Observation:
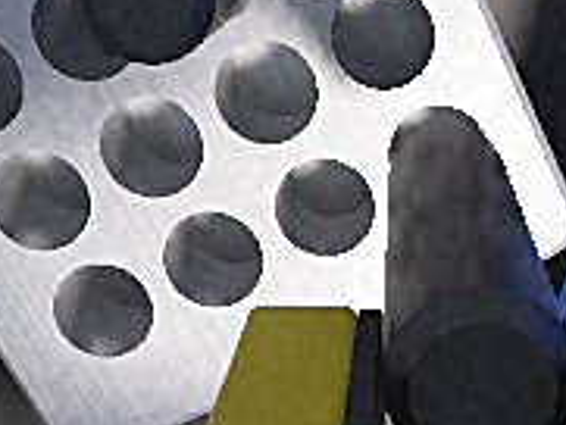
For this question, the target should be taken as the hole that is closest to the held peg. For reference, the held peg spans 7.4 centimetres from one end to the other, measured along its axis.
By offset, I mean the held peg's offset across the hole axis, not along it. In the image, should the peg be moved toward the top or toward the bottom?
Bottom
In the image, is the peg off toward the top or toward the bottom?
Top
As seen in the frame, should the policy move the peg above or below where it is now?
Below
